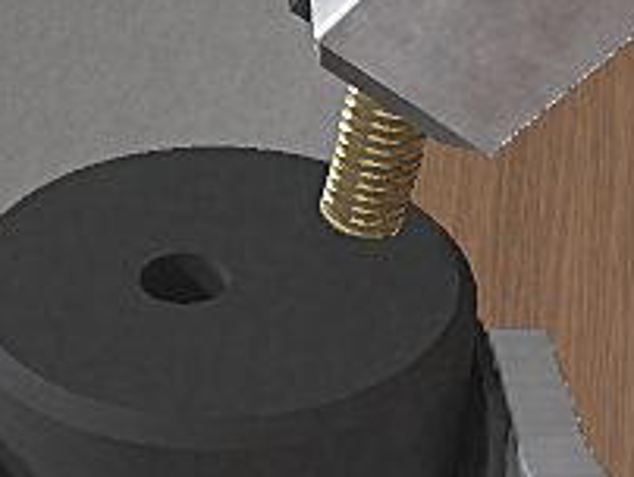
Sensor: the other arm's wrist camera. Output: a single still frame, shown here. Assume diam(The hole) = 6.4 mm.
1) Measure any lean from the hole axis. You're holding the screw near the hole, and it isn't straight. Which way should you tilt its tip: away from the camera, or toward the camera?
toward
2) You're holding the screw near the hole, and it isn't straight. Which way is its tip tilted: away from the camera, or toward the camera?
away
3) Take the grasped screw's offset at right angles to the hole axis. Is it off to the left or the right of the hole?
right
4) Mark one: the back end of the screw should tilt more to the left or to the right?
left
